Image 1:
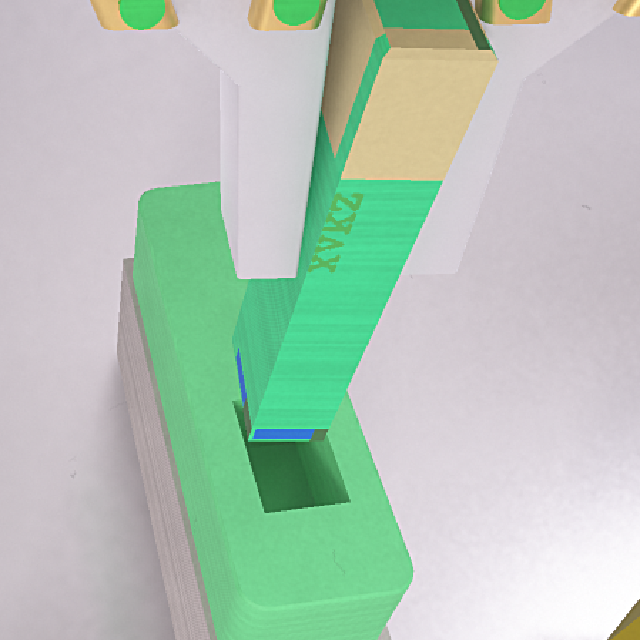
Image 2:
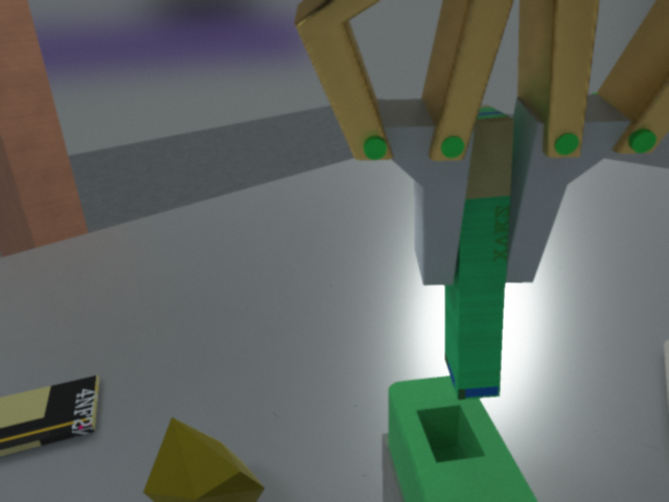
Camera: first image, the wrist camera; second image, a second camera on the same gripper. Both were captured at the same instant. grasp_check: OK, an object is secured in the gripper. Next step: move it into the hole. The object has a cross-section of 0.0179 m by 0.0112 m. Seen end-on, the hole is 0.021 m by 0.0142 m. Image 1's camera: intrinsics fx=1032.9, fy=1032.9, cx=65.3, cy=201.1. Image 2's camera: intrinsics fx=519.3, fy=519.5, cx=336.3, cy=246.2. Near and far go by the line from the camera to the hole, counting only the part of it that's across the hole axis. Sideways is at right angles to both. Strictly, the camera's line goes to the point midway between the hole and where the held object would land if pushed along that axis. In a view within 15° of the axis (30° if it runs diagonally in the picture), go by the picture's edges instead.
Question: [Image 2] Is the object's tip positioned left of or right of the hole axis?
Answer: Right
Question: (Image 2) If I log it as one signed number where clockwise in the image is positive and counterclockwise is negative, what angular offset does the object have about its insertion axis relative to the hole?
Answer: 7°
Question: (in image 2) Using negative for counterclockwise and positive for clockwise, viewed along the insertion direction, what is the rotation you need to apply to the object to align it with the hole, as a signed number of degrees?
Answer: -7°
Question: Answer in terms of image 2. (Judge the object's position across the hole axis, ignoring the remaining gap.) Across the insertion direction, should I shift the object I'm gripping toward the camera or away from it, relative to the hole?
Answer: I should shift it toward the camera.
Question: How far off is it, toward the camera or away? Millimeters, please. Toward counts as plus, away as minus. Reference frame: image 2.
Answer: -2 mm
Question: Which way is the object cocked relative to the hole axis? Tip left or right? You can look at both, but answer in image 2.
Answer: Right
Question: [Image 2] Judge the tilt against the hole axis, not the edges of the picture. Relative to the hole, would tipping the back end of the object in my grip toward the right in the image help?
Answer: Yes
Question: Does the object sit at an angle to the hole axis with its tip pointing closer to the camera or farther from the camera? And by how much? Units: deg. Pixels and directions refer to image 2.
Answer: 0 degrees
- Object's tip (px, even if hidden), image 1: (275, 390)
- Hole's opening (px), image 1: (289, 449)
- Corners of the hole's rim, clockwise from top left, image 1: (232, 400), (311, 391), (350, 502), (264, 513)
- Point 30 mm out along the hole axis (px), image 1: (322, 345)
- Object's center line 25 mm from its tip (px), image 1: (311, 291)
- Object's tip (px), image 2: (470, 379)
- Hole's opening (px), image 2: (448, 431)
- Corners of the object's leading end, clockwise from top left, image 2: (447, 362), (480, 360), (496, 397), (460, 399)
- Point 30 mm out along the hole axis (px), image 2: (453, 347)
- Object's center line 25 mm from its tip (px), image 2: (472, 301)
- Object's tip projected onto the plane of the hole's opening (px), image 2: (466, 430)
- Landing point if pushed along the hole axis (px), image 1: (257, 452)
